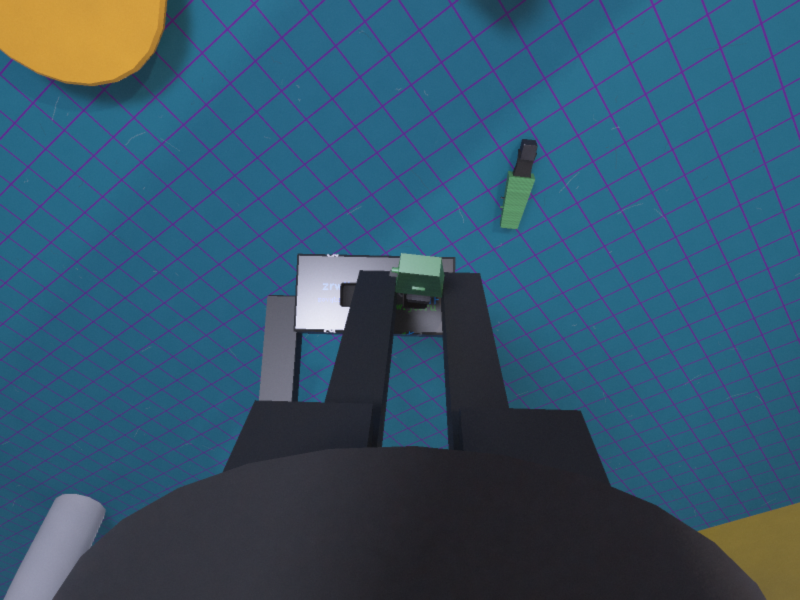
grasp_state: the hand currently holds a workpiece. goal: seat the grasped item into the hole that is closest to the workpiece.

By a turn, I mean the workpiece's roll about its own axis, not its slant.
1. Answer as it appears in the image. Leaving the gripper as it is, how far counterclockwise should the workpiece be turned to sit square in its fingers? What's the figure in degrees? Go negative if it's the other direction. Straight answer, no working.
4.9
